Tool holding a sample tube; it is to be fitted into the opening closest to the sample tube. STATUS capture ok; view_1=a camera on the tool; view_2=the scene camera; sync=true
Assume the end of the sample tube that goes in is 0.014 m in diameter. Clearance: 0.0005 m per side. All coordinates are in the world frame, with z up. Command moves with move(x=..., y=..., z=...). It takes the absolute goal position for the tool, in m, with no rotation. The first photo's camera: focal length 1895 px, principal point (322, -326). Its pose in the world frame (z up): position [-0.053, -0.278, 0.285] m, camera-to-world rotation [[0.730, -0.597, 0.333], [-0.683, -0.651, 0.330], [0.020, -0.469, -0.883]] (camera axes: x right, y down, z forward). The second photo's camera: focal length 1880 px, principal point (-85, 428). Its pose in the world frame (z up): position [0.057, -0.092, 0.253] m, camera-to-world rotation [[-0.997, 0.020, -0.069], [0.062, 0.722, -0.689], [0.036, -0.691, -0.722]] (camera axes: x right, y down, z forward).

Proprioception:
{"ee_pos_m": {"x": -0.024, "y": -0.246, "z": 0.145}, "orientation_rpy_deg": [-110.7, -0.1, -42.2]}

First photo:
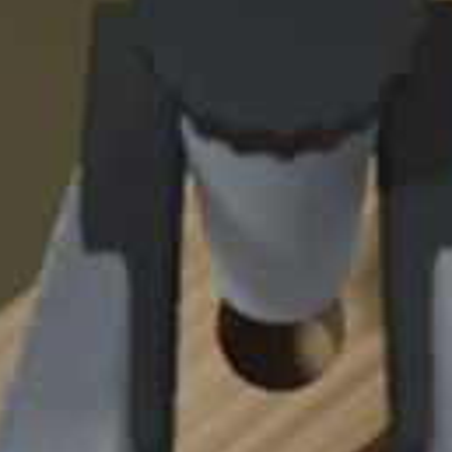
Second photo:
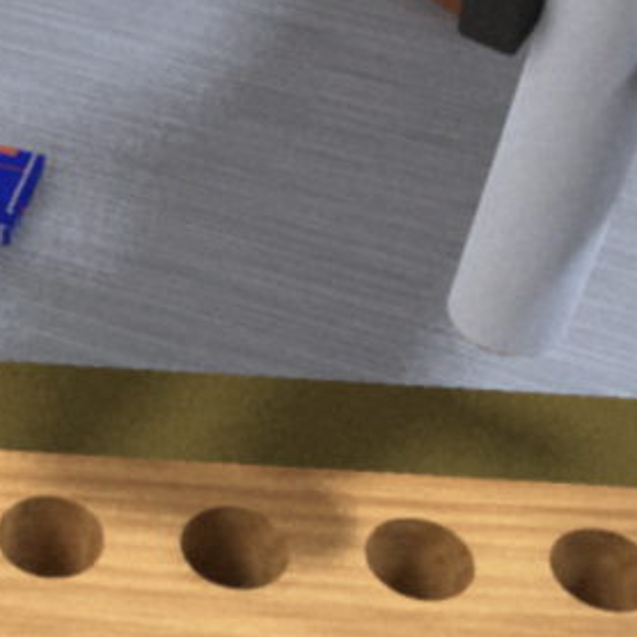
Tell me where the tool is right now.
{"x": -0.024, "y": -0.246, "z": 0.145}

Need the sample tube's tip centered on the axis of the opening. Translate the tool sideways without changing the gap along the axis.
move(x=-0.024, y=-0.246, z=0.145)

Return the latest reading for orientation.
[-110.7, -0.1, -42.2]

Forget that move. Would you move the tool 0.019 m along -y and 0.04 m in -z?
move(x=-0.024, y=-0.265, z=0.105)
